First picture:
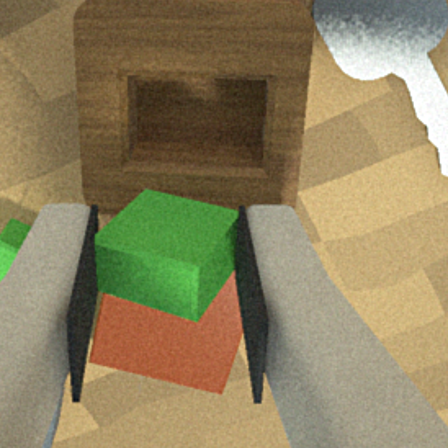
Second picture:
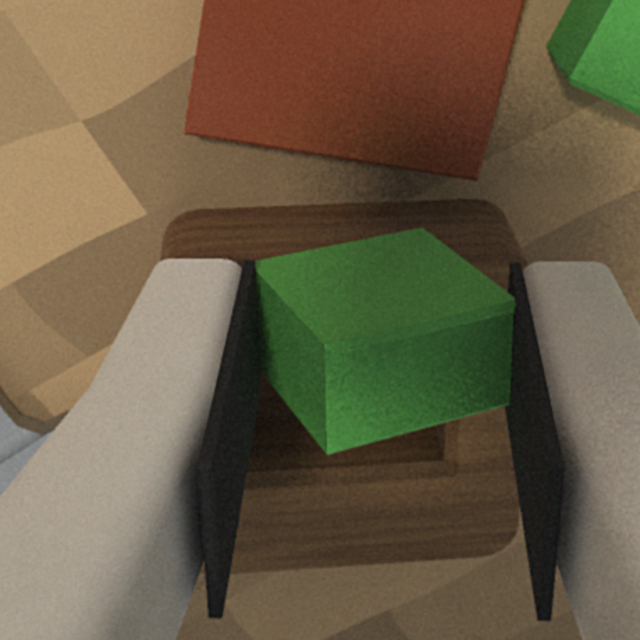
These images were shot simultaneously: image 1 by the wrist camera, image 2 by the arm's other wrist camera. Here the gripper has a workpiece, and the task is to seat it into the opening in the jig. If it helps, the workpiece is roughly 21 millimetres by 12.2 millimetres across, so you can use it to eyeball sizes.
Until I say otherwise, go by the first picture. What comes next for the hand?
Tilt the workpiece's rear end 20 degrees right and 5 degrees toward the camera, pivoting on its leading end. Shift the workpiece 3.2 mm left and 19.4 mm toward the camera. Then guide it straight in.
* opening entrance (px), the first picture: [195, 125]
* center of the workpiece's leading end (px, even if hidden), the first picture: [193, 223]
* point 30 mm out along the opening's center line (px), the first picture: [181, 193]
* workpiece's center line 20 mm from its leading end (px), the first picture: [147, 275]
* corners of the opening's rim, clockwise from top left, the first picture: [126, 77], [268, 82], [262, 171], [128, 164]
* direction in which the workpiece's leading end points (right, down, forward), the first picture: [0.45, -0.43, 0.79]
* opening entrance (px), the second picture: [338, 412]
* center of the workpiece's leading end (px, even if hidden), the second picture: [335, 290]
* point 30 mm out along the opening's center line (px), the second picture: [360, 577]
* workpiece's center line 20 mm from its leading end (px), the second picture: [417, 370]
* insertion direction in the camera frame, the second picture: [-0.11, -0.43, 0.90]
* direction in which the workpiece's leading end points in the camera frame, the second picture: [-0.44, -0.36, 0.82]
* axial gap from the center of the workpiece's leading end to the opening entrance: 4.9 mm
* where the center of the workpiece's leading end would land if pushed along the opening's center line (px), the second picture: [332, 271]
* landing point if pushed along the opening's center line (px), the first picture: [195, 212]
